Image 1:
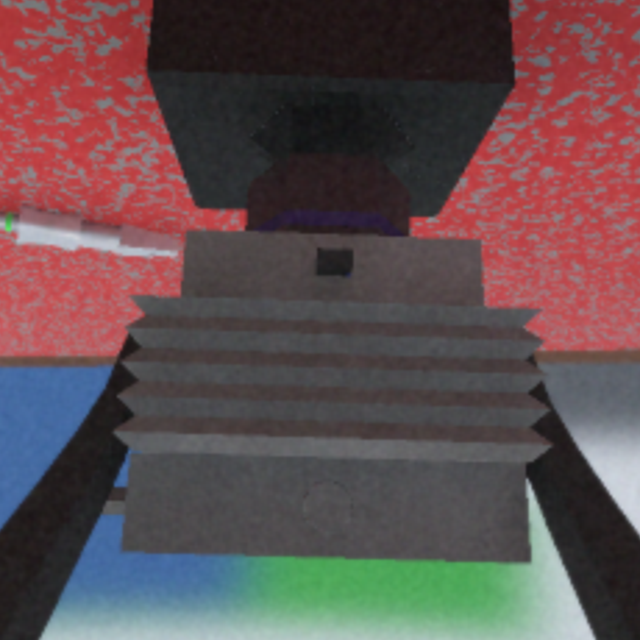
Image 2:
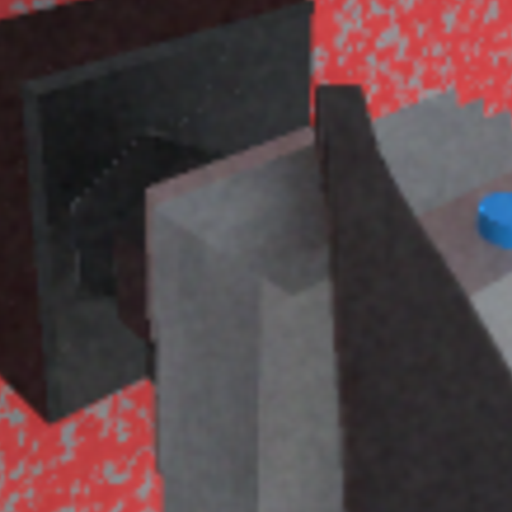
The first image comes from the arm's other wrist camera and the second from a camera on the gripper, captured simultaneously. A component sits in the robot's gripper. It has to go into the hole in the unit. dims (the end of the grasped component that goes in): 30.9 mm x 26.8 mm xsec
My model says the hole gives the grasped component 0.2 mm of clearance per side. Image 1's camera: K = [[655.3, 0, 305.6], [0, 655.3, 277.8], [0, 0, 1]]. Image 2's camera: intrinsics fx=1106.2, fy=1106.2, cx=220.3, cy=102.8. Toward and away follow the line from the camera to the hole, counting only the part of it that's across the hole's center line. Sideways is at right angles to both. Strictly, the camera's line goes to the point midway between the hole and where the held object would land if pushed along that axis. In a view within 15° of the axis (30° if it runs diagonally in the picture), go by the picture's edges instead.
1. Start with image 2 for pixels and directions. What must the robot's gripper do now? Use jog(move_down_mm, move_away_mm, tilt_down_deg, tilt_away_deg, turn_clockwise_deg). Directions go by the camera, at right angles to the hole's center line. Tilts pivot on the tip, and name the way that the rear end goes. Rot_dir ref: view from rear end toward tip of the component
jog(0.0, 0.0, 0, 0, 0)
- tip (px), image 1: [329, 183]
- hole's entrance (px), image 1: [330, 145]
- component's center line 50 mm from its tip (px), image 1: [323, 455]
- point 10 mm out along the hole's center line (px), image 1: [329, 192]
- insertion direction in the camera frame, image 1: [0.03, -0.96, 0.28]
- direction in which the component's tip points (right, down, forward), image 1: [0.03, -0.96, 0.28]
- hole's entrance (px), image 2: [150, 222]
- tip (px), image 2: [181, 243]
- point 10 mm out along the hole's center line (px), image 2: [188, 247]
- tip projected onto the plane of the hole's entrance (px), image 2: [150, 222]
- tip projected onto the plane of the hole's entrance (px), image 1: [330, 145]
